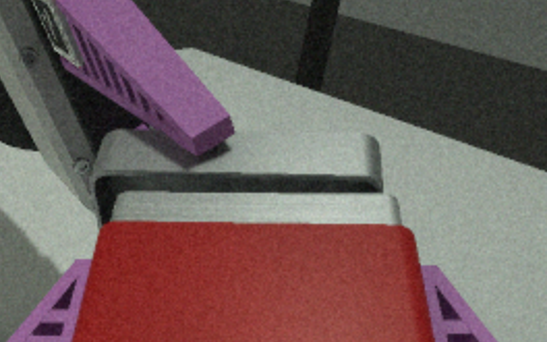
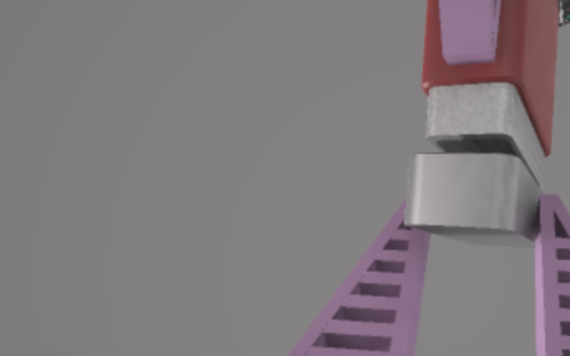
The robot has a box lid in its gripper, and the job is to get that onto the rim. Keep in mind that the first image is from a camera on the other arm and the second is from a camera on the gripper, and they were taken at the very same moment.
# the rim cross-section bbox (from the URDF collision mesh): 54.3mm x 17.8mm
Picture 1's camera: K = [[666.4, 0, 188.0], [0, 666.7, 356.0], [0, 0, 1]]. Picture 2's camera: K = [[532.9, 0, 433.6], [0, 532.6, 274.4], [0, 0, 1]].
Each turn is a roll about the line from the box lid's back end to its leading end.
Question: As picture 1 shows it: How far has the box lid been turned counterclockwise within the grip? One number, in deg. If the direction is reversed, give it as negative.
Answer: -13

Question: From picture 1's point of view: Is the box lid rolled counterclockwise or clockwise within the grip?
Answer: clockwise
